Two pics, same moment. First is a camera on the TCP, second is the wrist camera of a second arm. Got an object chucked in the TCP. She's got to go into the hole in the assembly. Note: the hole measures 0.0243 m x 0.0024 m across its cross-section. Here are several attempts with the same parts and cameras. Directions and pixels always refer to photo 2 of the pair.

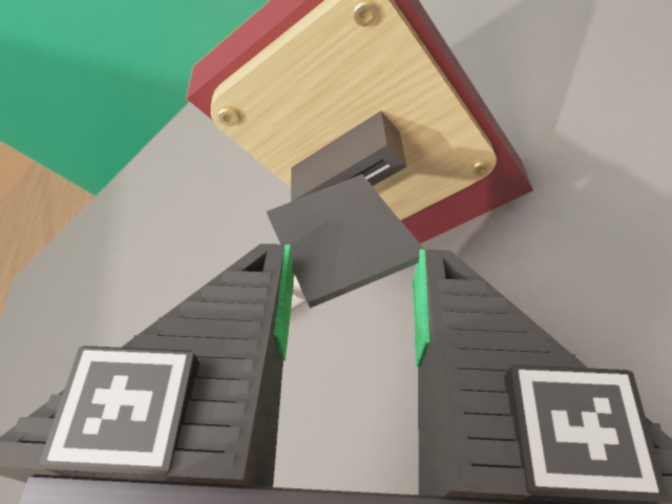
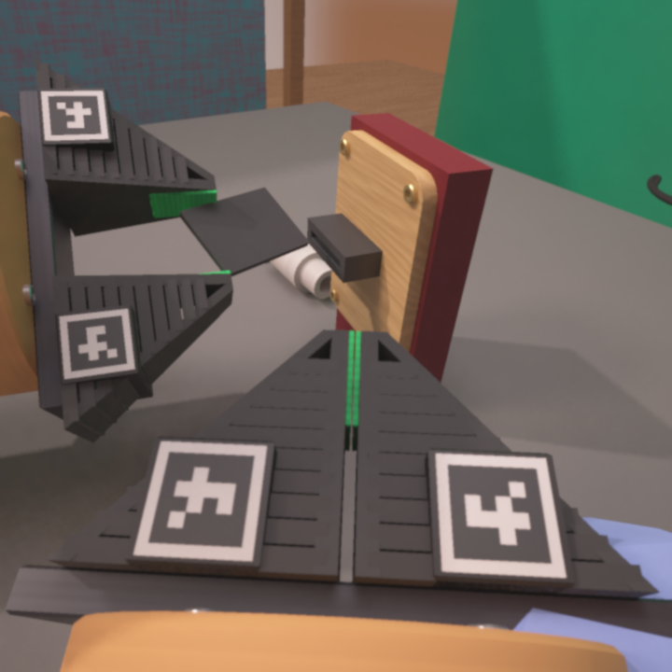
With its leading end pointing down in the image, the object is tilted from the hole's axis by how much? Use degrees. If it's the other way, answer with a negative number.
-9
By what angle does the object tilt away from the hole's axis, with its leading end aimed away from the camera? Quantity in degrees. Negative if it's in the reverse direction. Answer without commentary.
20
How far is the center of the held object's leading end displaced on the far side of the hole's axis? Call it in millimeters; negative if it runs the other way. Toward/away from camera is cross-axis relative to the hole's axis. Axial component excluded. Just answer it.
-7
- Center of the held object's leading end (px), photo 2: (286, 216)

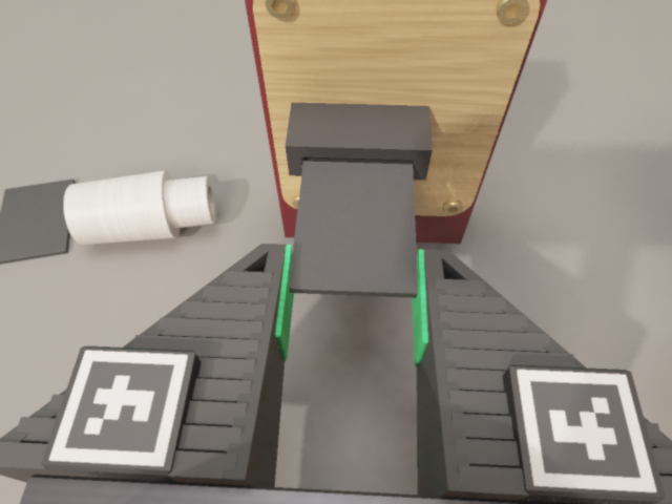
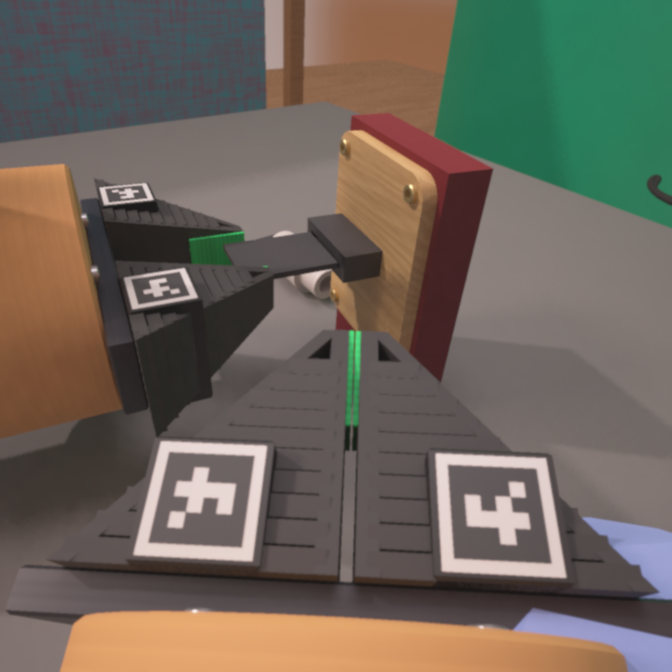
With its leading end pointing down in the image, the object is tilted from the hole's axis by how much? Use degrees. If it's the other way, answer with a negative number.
0
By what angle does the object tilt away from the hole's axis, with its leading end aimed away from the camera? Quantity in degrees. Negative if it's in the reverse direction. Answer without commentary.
0
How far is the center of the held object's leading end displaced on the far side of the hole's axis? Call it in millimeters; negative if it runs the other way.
0
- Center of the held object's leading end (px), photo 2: (323, 249)

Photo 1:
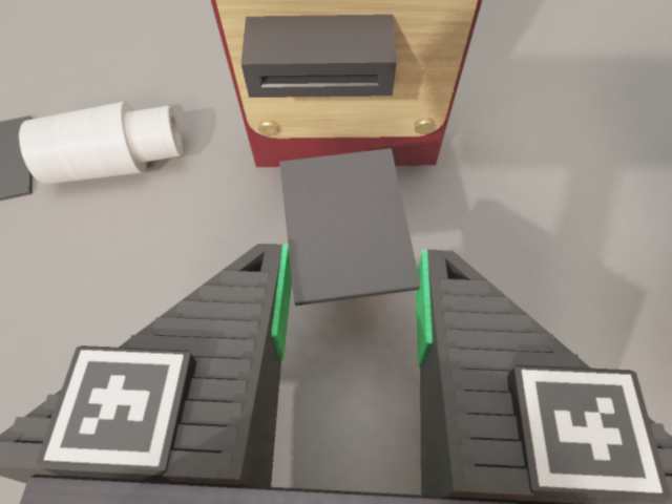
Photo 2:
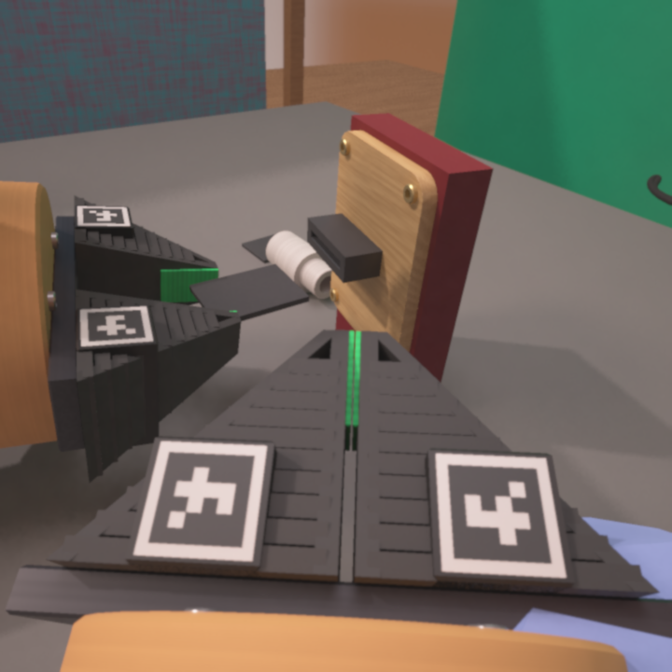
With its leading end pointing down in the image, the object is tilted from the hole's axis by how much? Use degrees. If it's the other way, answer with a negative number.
-4
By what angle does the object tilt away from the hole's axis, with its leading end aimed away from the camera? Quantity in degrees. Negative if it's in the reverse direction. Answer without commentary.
6
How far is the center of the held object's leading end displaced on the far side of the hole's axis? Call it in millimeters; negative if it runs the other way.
2
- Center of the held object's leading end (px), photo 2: (292, 281)
